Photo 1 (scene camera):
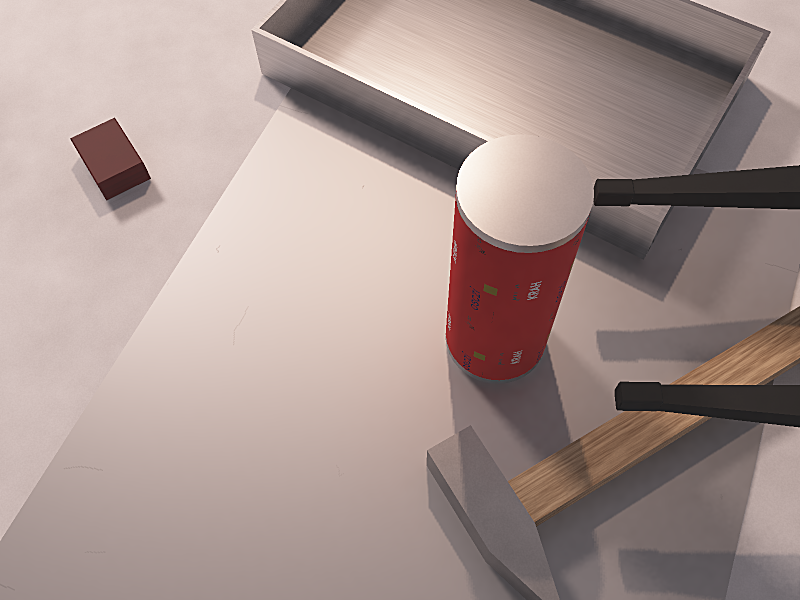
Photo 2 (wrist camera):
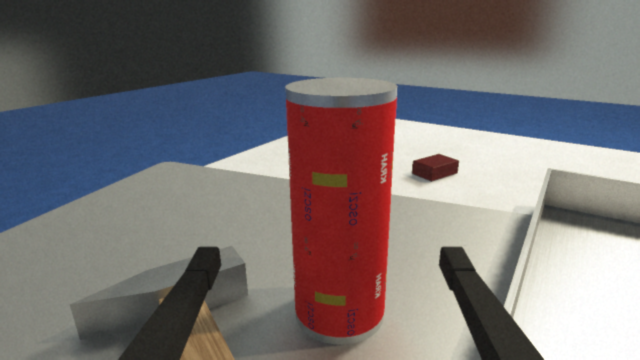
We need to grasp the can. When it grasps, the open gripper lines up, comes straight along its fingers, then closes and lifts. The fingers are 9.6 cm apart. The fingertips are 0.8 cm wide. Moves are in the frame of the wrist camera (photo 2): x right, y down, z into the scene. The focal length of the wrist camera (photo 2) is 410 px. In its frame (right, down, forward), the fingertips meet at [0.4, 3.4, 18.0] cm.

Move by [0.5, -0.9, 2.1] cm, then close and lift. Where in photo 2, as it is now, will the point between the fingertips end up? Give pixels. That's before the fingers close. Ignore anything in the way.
[339, 229]

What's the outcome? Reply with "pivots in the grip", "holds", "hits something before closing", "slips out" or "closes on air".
slips out
